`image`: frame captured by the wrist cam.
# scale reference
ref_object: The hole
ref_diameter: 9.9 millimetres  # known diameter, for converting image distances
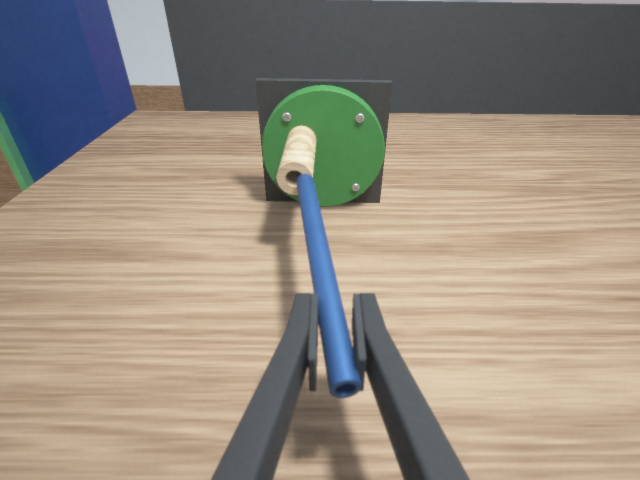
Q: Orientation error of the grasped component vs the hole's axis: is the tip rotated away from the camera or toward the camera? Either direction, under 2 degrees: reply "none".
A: none
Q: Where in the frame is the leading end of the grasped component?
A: (304, 181)
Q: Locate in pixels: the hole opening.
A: (294, 178)
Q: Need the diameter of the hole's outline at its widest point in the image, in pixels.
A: 19 px
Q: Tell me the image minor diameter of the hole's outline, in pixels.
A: 17 px
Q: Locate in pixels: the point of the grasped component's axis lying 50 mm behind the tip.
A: (315, 237)
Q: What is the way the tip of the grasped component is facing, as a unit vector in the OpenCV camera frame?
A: [-0.14, -0.60, 0.79]
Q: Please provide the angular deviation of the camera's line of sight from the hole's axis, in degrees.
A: 26.2 degrees
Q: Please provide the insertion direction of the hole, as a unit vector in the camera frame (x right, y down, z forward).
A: [0.01, -0.57, 0.82]
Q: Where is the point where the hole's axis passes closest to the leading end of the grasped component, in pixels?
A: (294, 179)
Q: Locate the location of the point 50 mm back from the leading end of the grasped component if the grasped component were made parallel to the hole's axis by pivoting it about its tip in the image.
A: (297, 234)
